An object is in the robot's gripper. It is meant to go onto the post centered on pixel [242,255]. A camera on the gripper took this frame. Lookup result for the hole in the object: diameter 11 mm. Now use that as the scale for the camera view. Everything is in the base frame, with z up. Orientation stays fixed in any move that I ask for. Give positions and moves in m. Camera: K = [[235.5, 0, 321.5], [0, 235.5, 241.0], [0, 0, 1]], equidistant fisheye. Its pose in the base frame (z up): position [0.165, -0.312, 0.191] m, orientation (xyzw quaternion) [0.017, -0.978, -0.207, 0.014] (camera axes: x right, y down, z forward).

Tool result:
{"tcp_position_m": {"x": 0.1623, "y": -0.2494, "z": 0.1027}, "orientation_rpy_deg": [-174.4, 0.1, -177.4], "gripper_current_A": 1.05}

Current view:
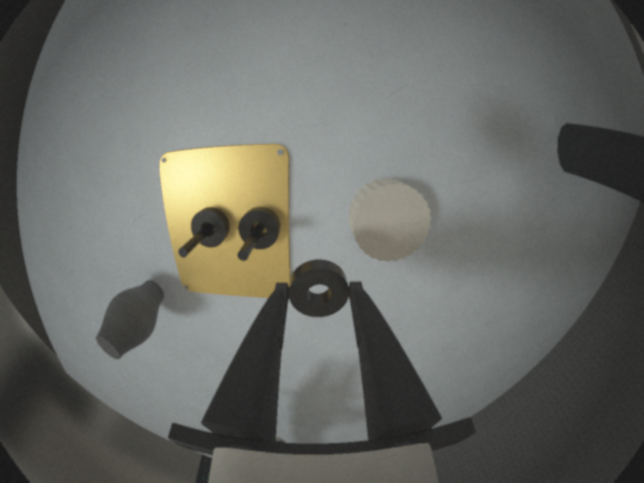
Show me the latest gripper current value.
1.05 A
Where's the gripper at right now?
{"x": 0.1623, "y": -0.2494, "z": 0.1027}
